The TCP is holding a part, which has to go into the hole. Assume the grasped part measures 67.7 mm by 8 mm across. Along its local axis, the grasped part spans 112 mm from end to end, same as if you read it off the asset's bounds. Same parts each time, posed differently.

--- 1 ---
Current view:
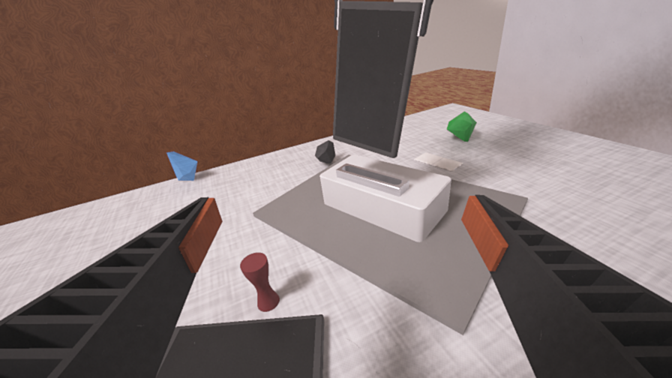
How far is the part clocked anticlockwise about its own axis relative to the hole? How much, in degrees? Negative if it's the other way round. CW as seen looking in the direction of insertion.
5
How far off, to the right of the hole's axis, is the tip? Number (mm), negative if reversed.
-5
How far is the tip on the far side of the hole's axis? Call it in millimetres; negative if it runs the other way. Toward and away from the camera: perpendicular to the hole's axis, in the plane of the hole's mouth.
-9

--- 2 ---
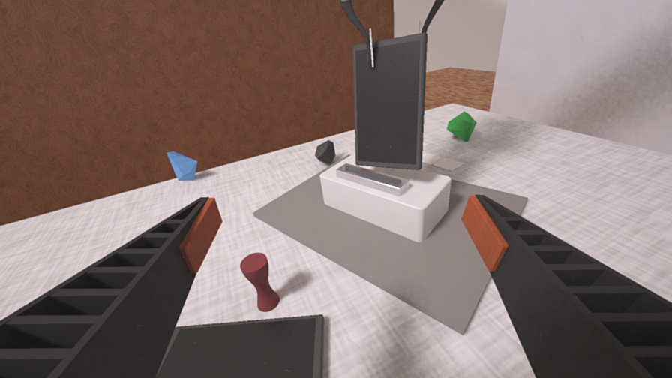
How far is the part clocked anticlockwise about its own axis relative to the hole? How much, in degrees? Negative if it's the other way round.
9
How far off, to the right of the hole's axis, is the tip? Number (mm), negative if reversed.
17
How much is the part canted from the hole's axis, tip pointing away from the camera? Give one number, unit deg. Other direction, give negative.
-16
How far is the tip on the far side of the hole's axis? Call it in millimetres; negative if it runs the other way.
-4

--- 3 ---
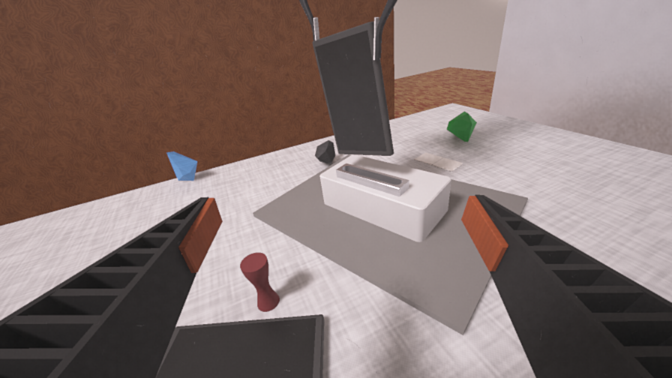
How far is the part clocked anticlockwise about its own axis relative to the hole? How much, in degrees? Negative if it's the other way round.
2
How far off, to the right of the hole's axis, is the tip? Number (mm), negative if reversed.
-4
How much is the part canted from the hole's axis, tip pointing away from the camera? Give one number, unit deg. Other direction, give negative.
-6
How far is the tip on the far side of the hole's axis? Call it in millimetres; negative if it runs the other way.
14

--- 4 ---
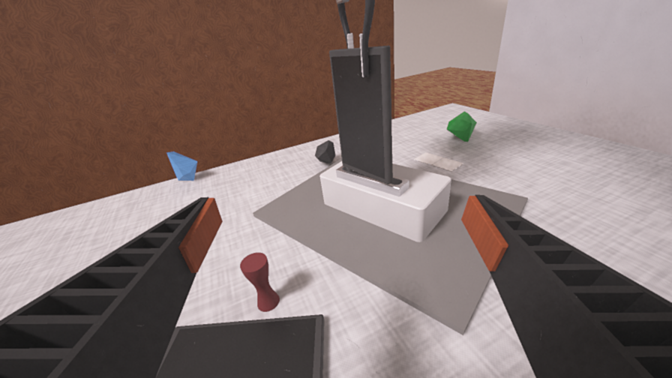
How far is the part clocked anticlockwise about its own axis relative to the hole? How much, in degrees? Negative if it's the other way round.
-11
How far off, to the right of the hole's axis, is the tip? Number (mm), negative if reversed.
-4
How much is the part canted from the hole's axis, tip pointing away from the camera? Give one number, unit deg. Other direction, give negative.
-2
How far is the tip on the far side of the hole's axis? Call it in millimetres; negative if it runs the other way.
-5

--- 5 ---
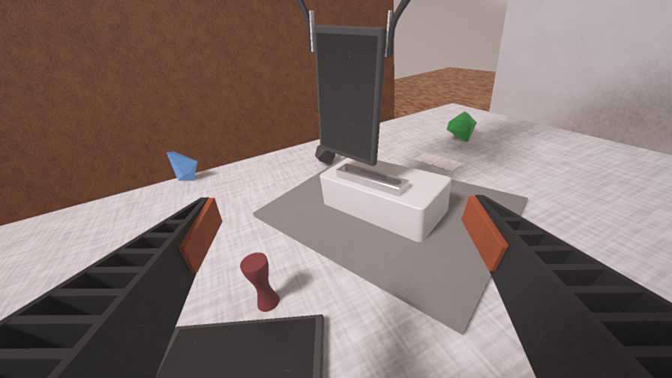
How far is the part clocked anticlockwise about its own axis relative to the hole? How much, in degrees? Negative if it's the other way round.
2
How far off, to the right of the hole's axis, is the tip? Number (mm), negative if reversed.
-22
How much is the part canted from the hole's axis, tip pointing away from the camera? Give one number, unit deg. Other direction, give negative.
3
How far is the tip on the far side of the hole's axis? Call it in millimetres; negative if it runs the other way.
6

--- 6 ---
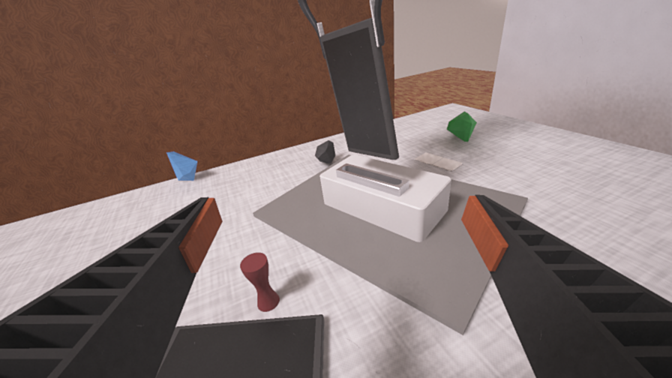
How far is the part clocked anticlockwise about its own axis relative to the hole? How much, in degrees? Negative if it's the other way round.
-11
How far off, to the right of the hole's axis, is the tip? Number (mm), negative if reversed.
3
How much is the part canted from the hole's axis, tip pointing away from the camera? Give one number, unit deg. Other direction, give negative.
-3
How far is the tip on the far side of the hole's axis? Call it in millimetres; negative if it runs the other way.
4

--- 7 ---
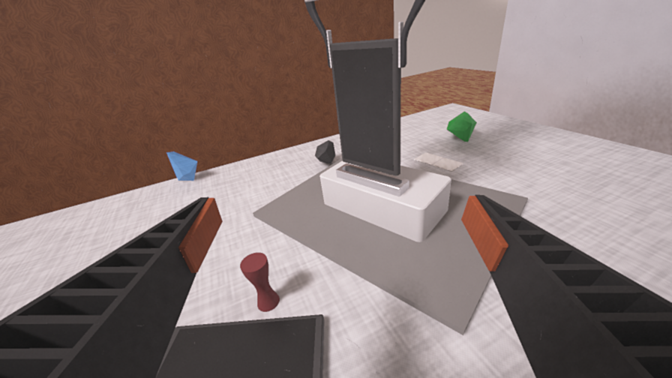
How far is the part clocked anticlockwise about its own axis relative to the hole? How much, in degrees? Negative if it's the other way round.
0
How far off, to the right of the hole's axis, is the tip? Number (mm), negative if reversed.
0
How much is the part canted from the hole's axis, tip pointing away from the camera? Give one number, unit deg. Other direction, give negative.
0
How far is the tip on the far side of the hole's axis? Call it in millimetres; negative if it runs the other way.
0

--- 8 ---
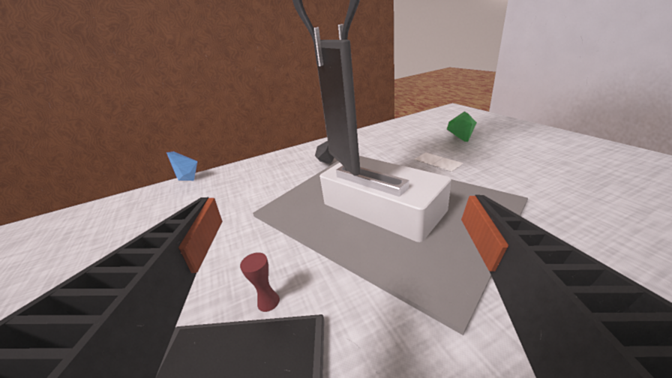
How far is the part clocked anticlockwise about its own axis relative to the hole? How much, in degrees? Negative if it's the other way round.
-27
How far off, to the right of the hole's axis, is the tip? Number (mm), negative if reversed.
-26
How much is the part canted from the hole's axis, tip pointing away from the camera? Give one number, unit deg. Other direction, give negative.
0
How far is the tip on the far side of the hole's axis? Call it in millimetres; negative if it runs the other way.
10
